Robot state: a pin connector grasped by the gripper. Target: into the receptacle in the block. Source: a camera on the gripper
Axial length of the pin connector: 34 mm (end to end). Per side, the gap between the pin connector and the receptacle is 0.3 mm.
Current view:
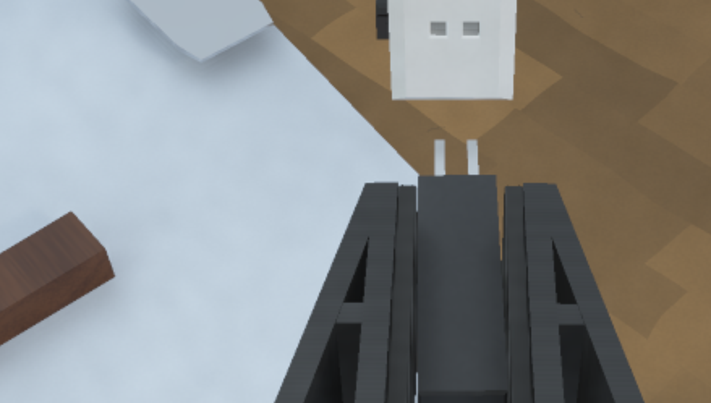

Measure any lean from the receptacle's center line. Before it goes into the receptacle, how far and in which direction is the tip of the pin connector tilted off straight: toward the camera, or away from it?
2.5° toward the camera
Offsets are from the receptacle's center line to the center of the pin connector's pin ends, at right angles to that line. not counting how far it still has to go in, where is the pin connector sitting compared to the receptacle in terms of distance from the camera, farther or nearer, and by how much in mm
farther, 9.3 mm
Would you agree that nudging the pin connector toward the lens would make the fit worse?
No
